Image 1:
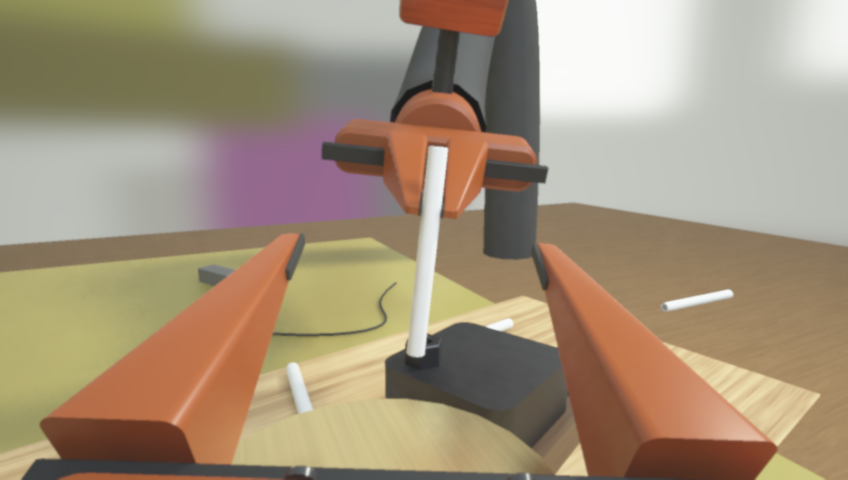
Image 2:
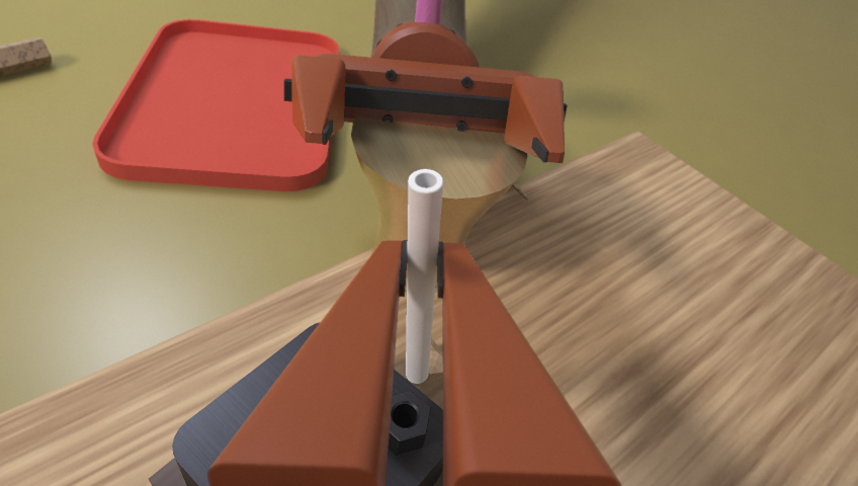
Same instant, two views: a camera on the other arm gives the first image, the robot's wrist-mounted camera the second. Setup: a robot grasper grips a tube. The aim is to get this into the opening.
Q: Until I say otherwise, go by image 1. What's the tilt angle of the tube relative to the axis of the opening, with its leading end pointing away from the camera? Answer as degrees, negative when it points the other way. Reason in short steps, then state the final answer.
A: If it were straight, the tube would be seen about 64° from end-on
It's seen about 67° from end-on
Its top leans 67 - 64 = 3° further from the camera, so its leading end points nearer to the camera
=> -3
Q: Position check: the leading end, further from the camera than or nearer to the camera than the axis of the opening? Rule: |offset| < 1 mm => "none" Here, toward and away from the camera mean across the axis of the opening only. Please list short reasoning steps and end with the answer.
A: Image 1: leading end at [415, 353], opening at [423, 340]
Image 2: leading end at [417, 373], opening at [405, 414]
Let g be the gap along the axis, d the offset away from image 1's camera, and s the offset to the right in image 1
s ≈ -3.6 mm
In image 1 it looks -5.6 mm out along the axis: 0.91 g + 0.41 d = -5.6
In image 2 it looks 13.9 mm out along the axis: 0.46 g - 0.87 d - 0.17 s = 13.9
Solving: g = 0.6 mm, d = -15.0 mm
=> Nearer
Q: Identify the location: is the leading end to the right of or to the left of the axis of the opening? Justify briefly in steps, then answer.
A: Leading end at [415, 353], opening at [423, 340]
Gap along the axis ≈ 0.6 mm
Pushed straight in, it lands at [415, 354]
Its miss has a component of 8.0 px to the left
Scale that way ≈ 2.22 px/mm
Offset = 8.0 / 2.22 = 3.6 mm
=> Left
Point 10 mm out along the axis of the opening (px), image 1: [423, 319]
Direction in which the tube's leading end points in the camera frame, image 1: [-0.11, 0.98, 0.16]
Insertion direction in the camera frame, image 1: [0.00, 0.98, 0.21]
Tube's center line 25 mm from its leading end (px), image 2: [418, 333]
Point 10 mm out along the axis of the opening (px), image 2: [408, 399]
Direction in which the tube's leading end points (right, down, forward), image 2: [-0.04, 0.66, 0.75]
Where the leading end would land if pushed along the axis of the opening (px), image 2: [416, 374]
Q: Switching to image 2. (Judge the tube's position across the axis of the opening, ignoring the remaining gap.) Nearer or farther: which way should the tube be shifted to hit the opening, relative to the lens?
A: Nearer
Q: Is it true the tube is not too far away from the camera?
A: No
